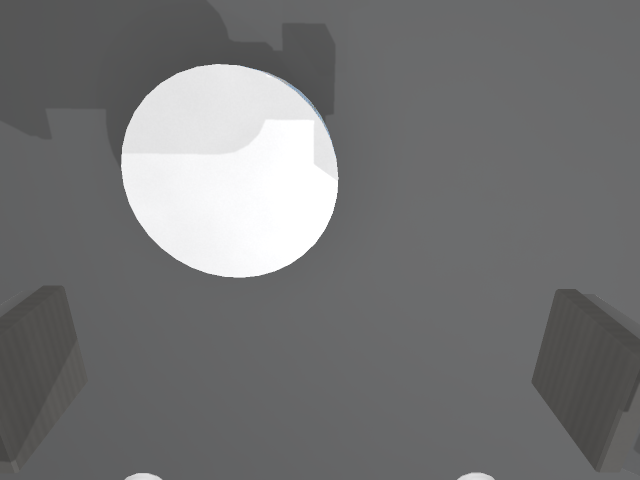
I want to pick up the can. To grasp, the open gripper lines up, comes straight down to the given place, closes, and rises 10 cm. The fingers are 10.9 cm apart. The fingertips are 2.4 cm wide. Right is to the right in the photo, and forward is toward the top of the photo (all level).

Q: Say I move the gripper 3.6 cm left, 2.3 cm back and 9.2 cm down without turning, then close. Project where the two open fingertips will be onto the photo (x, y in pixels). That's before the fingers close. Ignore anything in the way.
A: (120, 260) and (352, 262)

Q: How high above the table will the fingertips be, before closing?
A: 1.9 cm

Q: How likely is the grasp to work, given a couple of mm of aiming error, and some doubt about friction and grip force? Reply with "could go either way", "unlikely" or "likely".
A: unlikely
